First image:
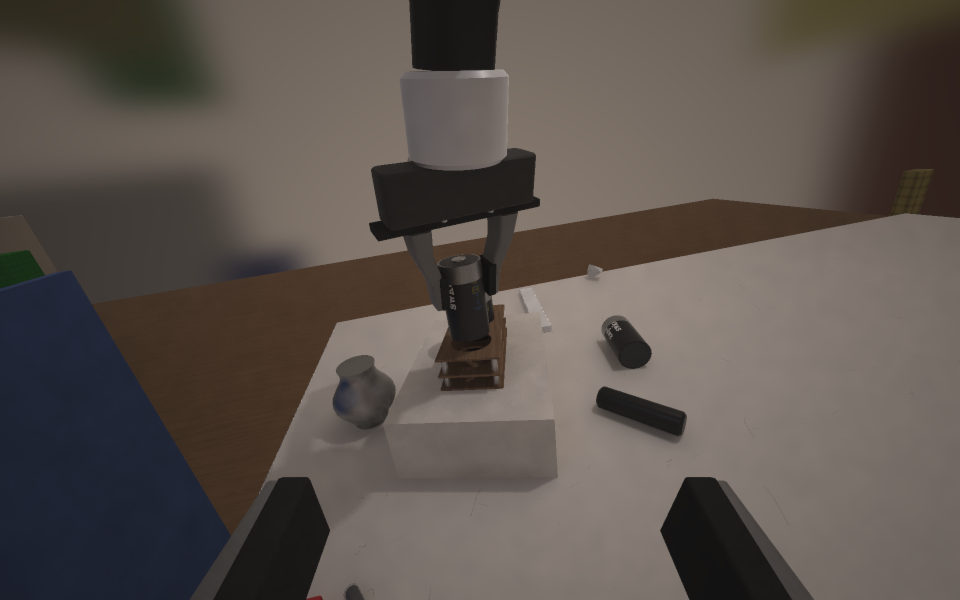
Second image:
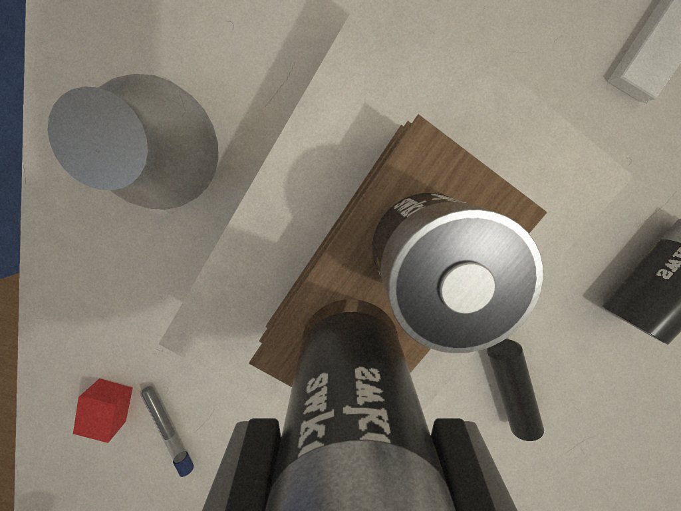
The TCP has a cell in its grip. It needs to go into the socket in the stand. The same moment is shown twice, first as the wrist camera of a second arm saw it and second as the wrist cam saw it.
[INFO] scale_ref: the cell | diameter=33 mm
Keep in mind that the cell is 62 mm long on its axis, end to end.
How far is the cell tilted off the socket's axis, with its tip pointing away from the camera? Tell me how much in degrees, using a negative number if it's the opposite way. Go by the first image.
0.0
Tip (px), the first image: [469, 331]
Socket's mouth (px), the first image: [471, 341]
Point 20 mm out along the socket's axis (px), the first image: [468, 319]
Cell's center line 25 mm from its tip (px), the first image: [465, 304]
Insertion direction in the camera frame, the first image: [0.13, 0.92, 0.38]
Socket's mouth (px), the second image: [350, 343]
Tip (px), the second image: [350, 357]
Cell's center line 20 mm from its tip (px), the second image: [353, 402]
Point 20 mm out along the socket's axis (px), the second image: [352, 381]
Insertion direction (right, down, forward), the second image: [0.00, -0.28, 0.96]
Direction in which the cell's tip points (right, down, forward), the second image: [0.00, -0.28, 0.96]
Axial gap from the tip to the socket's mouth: 8.5 mm
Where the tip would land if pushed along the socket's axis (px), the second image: [350, 343]
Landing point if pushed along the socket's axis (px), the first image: [471, 341]
